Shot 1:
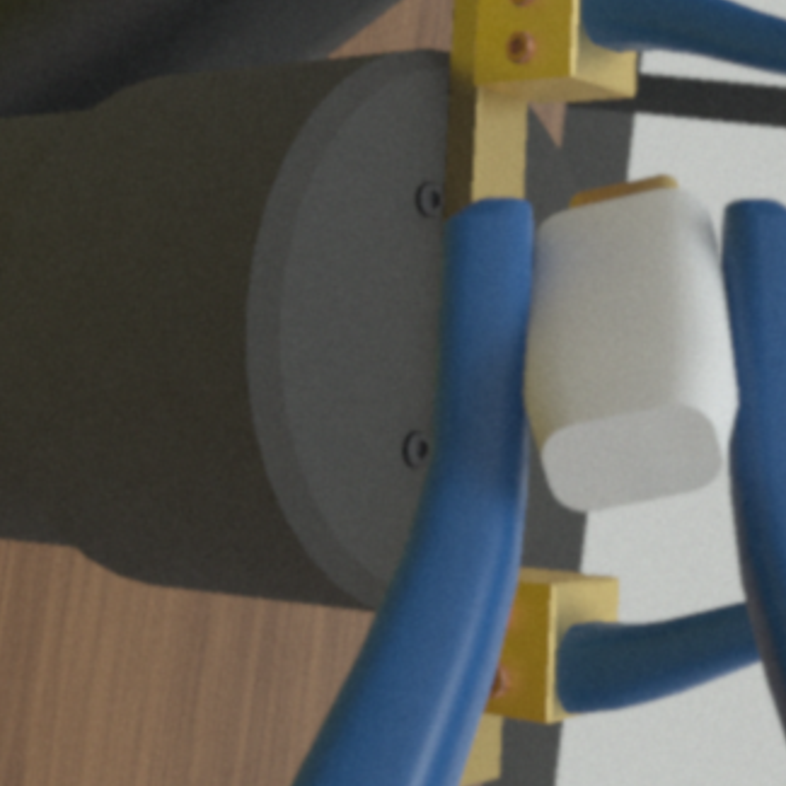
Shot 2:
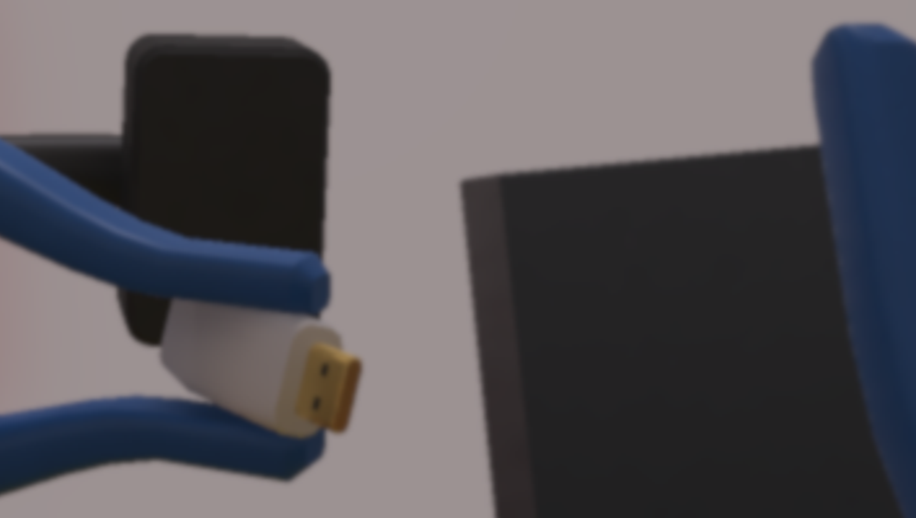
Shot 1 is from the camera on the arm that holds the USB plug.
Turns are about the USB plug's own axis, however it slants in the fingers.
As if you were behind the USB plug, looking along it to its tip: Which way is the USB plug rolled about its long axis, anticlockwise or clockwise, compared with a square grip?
Anticlockwise
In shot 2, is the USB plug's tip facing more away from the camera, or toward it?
Toward
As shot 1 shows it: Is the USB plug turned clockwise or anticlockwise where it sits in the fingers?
Anticlockwise
